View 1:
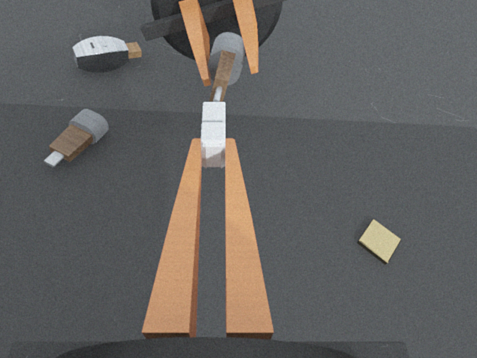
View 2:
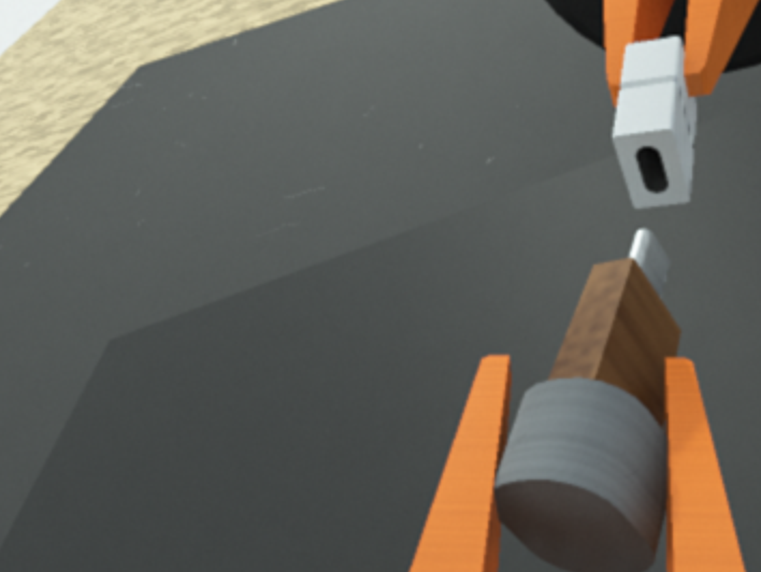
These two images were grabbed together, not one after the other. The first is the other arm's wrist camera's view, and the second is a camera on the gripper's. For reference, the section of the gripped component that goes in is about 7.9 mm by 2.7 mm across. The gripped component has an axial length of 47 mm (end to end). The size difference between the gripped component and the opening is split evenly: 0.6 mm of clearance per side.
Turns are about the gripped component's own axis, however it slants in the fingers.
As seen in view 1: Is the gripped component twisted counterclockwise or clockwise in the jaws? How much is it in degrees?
Clockwise, 28°
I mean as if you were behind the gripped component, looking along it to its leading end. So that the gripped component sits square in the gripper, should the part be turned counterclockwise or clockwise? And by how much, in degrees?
Clockwise, 28°
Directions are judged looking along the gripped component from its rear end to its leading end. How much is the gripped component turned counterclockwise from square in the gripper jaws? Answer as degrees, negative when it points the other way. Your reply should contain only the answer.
28
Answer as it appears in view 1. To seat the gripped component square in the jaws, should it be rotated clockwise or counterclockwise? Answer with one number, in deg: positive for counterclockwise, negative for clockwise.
28
